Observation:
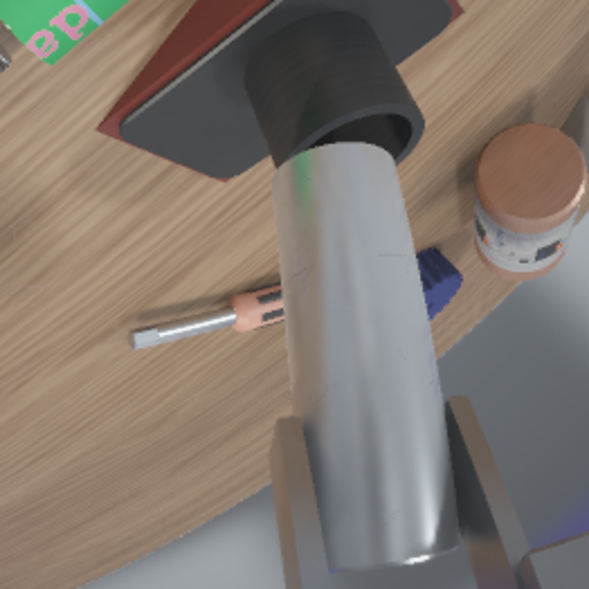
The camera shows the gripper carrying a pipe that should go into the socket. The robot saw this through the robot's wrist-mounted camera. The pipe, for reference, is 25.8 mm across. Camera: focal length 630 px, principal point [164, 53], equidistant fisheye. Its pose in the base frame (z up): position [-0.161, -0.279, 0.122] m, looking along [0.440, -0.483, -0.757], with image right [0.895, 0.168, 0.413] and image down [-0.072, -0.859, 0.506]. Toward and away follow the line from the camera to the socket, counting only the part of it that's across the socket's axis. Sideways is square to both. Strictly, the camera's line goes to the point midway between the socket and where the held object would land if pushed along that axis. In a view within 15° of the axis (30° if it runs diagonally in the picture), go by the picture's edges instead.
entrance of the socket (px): [354, 154]
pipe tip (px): [333, 178]
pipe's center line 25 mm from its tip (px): [351, 292]
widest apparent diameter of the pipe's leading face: 125 px
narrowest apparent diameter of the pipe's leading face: 62 px
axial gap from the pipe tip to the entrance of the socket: 12.4 mm
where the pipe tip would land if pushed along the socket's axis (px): [313, 130]
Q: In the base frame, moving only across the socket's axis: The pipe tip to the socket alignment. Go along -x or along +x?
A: +x
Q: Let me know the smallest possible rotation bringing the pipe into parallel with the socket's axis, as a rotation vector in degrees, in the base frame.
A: [-4, 11, 2]
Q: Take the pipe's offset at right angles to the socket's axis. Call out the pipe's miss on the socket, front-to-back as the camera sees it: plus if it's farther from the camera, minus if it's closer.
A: -18.7 mm
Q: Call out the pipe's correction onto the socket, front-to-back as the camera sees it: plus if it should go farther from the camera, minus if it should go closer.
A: +18.7 mm
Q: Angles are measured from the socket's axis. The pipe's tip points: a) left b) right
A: b
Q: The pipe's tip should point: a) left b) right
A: a
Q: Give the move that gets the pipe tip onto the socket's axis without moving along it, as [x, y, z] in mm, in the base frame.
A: [16.9, -10.2, 0.0]
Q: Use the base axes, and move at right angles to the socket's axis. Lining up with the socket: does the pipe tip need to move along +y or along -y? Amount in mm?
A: 10.2 mm -y
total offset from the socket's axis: 19.7 mm
